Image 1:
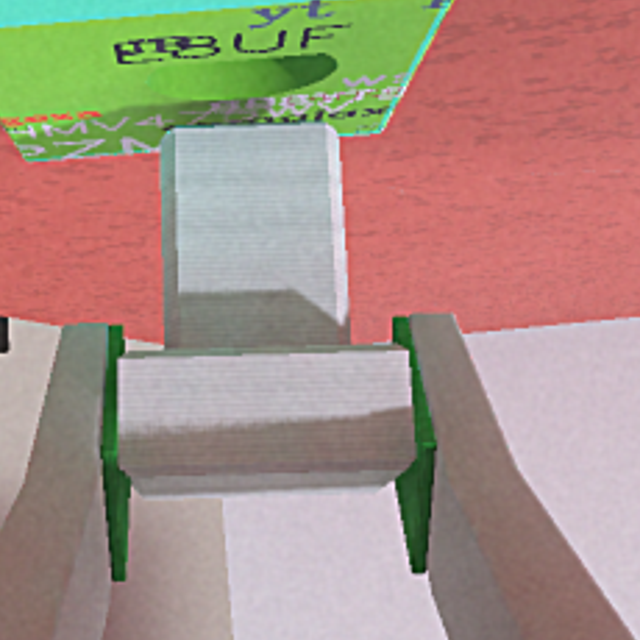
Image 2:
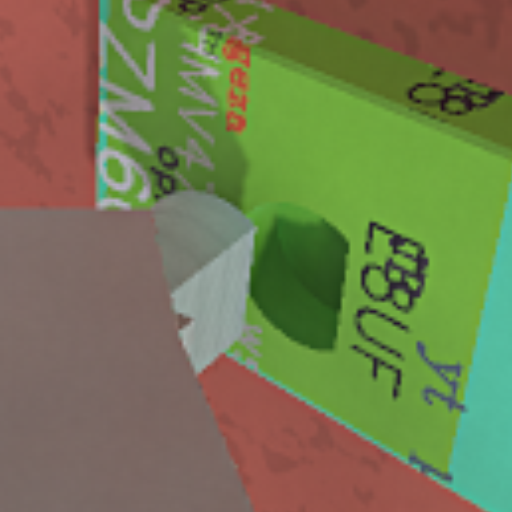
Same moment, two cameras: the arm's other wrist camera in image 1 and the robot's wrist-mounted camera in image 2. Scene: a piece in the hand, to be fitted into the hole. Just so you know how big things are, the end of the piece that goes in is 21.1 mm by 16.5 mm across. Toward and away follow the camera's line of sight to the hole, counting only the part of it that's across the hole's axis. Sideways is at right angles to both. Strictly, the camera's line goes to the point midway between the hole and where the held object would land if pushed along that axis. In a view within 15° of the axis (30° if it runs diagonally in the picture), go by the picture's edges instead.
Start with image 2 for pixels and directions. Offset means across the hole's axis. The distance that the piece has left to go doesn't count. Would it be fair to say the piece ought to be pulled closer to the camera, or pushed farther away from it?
pulled
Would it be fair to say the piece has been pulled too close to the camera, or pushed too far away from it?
pushed
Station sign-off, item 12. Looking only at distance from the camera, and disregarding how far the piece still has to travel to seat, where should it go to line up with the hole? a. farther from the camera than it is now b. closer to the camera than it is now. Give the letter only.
b
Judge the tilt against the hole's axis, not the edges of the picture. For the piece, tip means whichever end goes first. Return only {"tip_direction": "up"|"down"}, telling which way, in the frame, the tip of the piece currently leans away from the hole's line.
{"tip_direction": "up"}
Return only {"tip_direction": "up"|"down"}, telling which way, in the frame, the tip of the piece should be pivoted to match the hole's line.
{"tip_direction": "down"}
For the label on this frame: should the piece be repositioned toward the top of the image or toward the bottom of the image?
Bottom
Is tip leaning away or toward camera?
away
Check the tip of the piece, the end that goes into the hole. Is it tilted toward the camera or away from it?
Away from it
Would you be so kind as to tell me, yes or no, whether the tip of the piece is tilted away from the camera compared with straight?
Yes
